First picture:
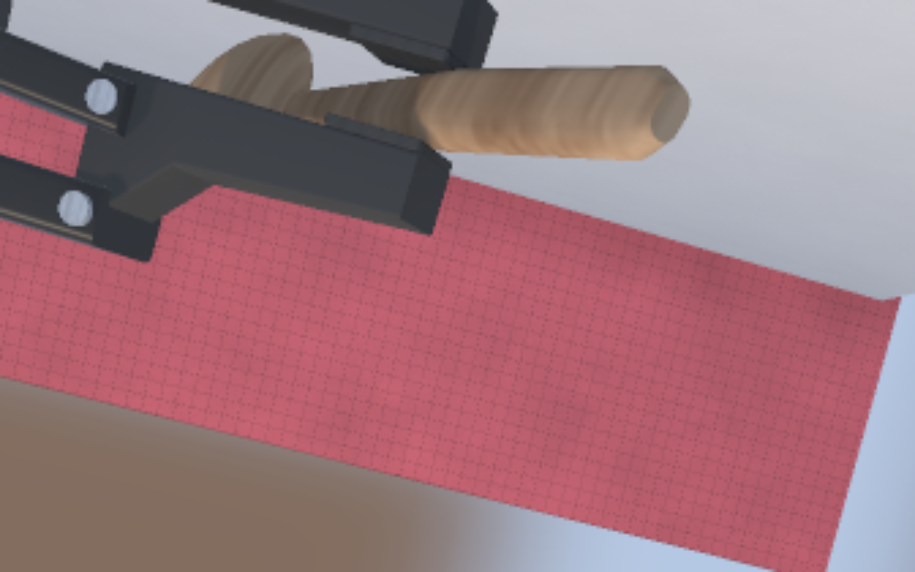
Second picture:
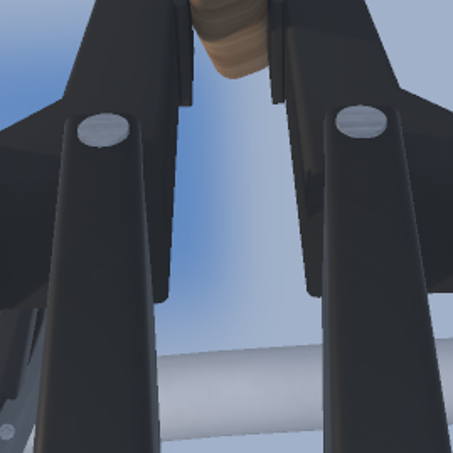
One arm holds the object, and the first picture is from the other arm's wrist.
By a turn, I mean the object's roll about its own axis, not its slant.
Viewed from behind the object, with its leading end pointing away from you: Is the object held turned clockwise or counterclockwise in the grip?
Counterclockwise
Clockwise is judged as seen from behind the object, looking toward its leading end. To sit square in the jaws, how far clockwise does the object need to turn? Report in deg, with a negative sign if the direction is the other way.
18
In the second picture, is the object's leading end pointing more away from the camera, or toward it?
Away
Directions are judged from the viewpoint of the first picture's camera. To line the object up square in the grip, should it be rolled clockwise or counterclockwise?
Counterclockwise
